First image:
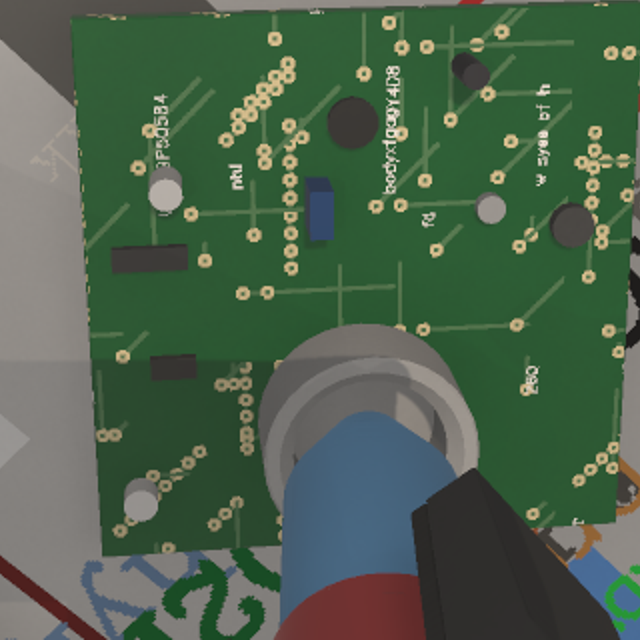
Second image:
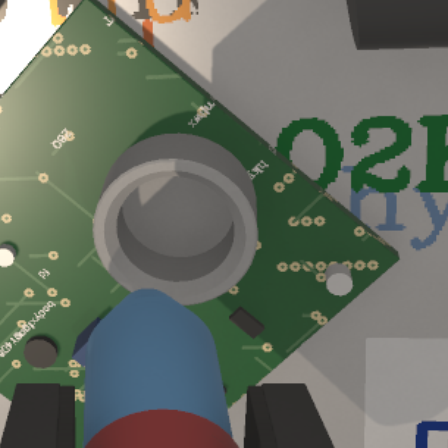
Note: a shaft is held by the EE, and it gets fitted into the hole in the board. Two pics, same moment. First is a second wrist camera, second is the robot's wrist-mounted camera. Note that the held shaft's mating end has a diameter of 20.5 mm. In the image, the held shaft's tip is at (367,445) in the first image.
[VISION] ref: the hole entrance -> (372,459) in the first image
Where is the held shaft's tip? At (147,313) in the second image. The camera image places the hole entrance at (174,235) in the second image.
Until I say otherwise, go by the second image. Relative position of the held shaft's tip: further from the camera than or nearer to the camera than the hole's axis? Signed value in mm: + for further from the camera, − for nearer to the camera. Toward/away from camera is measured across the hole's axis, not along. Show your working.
The second image: tip at (147,313), hole at (174,235)
The first image: tip at (367,445), hole at (372,459)
Let g be the gap along the axis, d the offset away from the second image's camera, and s the offset to the right in the second image
s ≈ -2.6 mm
In the second image it looks 13.5 mm out along the axis: 0.47 g + 0.88 d + 0.01 s = 13.5
In the first image it looks -1.8 mm out along the axis: 0.49 g - 0.83 d + 0.26 s = -1.8
Solving: g = 12.5 mm, d = 8.7 mm
Final answer: 8.7
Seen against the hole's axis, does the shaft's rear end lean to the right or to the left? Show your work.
Tip at (147,313)
30 mm back along its center line: (157,432)
If it were straight, that would be at (128,431)
The difference has a component of 28.7 px to the right
At about 7.21 px/mm, that's 28.7 / 7.21 = 4.0 mm
Its rear end leans asin(4.0 / 30) = 8° that way, so its tip points to the left
Final answer: Right
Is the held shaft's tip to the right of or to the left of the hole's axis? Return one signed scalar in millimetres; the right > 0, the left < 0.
-2.6
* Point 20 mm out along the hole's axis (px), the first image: (398,539)
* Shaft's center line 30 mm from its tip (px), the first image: (380,606)
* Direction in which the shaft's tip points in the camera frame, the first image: [0.00, -0.35, 0.94]
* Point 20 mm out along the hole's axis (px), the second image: (166,295)
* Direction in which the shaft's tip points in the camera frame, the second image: [0.00, -0.35, 0.94]
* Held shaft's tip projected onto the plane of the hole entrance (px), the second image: (153,275)
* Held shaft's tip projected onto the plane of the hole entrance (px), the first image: (354,400)
